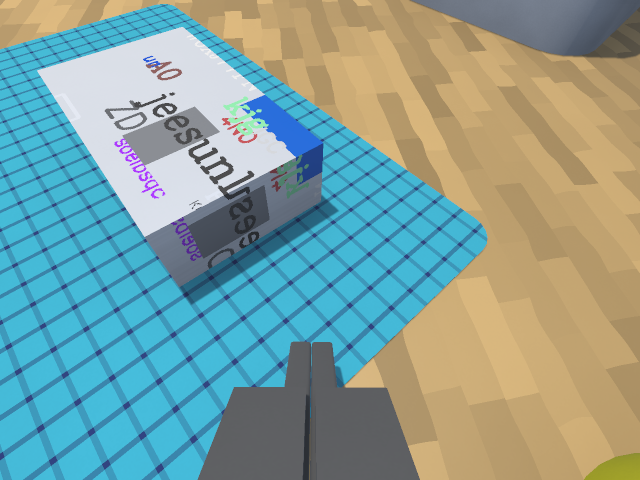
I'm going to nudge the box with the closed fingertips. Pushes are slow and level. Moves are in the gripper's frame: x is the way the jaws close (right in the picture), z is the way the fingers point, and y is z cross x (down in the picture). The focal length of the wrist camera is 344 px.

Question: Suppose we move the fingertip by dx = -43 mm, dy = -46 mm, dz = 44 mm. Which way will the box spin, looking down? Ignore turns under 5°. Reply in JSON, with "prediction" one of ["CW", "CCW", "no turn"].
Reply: {"prediction": "no turn"}

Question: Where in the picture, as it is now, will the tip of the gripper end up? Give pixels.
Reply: [213, 203]

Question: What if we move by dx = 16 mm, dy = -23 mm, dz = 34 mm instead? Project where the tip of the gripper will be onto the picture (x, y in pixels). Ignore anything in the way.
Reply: [350, 263]

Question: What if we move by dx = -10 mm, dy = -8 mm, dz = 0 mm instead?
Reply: [281, 332]

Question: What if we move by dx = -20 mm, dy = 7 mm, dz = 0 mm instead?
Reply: [250, 375]

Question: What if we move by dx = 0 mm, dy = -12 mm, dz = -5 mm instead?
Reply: [311, 326]
